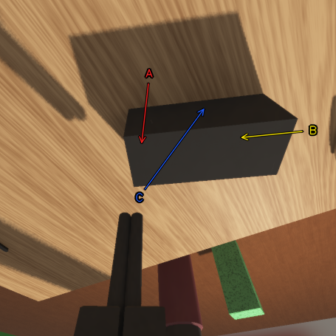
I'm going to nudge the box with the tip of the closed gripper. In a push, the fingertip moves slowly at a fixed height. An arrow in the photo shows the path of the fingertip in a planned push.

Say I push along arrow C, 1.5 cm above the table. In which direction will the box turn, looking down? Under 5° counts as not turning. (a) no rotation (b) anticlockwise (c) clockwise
c
